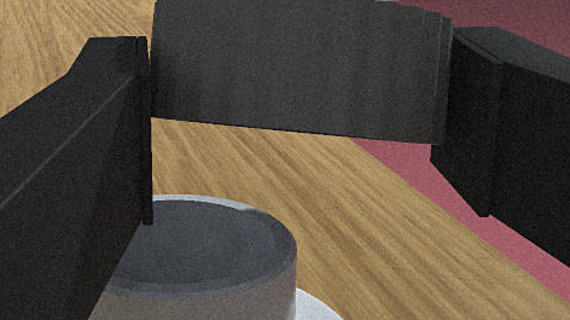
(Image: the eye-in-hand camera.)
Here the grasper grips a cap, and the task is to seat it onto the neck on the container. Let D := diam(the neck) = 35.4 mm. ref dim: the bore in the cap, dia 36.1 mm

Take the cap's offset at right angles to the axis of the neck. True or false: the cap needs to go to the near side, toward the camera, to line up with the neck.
True
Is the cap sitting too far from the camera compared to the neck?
Yes
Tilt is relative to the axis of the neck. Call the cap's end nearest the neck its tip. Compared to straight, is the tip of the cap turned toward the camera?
Yes
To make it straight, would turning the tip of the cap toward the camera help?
No
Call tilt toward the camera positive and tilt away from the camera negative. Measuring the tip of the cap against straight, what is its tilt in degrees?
+18°
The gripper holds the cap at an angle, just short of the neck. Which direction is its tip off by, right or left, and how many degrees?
Left, 5 degrees
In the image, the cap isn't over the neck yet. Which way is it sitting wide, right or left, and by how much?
Right, 16 mm
